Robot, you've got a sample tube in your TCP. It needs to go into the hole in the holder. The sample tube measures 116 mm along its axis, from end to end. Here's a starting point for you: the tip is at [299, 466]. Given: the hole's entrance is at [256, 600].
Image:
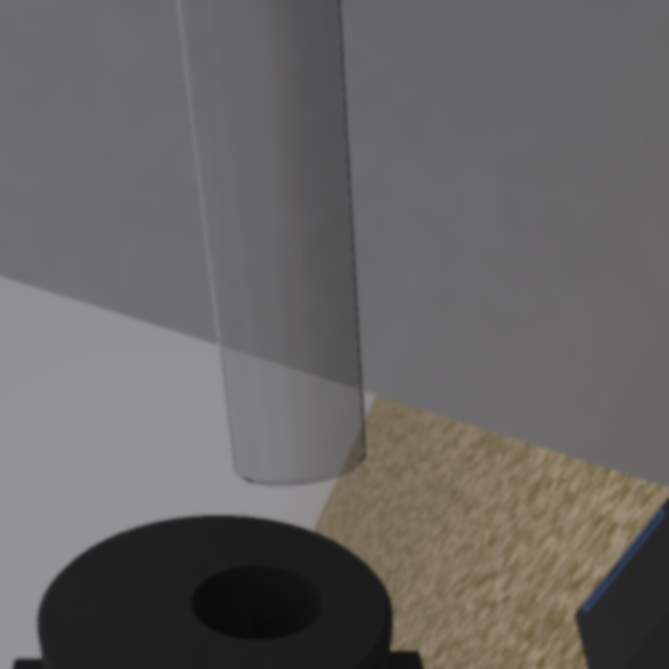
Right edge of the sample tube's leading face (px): [360, 460]
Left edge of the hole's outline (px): [191, 599]
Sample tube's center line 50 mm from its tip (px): [261, 38]
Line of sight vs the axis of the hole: 55°
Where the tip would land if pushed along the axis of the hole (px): [294, 596]

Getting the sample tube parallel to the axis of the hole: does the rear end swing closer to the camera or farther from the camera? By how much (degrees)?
Closer, 9°

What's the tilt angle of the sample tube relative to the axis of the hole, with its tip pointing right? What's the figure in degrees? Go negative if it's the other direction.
7

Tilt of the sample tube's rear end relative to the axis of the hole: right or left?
Left

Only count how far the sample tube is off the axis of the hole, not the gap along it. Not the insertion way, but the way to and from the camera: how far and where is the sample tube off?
1.4 mm too far from the camera

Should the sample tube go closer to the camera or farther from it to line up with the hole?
Closer
